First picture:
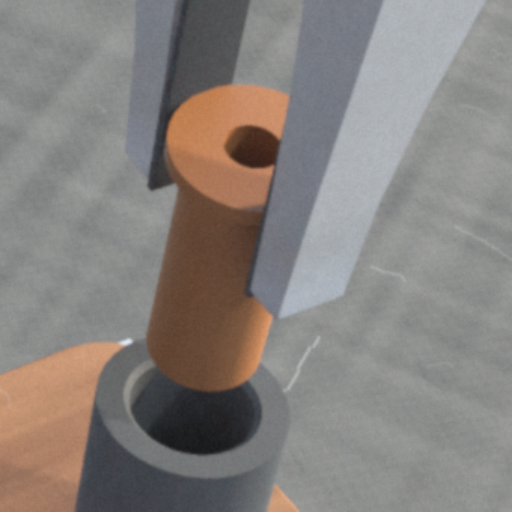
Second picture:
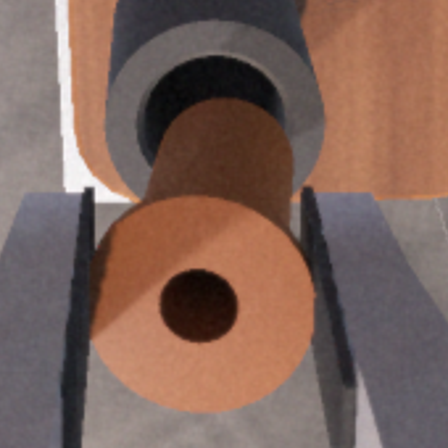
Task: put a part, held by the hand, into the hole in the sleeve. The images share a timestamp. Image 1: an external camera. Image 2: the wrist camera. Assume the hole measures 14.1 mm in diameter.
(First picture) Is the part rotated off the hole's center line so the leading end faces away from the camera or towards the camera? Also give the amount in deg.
Away, 7 deg
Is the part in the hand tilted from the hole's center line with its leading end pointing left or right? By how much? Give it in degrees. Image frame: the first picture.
Left, 1 deg
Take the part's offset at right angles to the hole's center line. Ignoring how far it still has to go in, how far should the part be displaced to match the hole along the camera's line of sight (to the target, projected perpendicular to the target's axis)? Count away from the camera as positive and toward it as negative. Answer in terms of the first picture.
-0.8 mm
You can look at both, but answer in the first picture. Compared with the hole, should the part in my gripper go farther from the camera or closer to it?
It should go closer to the camera.
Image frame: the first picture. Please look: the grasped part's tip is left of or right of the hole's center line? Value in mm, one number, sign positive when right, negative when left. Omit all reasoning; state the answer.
-0.2
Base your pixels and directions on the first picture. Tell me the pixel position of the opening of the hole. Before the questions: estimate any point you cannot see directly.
(192, 403)
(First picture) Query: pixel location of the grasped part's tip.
(203, 344)
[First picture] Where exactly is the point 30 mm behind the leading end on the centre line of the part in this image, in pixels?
(249, 161)
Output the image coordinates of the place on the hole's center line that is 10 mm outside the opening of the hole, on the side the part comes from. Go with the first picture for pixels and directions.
(206, 340)
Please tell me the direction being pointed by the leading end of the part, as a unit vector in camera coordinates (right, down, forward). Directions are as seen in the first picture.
[-0.04, 0.70, 0.72]
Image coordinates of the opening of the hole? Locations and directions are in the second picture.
(214, 125)
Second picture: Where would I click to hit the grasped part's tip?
(225, 163)
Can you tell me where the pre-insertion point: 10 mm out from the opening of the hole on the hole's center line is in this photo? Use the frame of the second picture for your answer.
(218, 165)
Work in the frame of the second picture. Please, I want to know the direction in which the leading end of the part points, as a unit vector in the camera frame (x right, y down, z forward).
[0.10, -0.22, 0.97]
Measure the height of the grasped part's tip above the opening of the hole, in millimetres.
8.6 mm
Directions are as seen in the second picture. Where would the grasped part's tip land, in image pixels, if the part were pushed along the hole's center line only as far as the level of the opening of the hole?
(222, 128)
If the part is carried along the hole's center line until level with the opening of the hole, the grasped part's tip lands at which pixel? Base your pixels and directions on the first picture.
(191, 397)
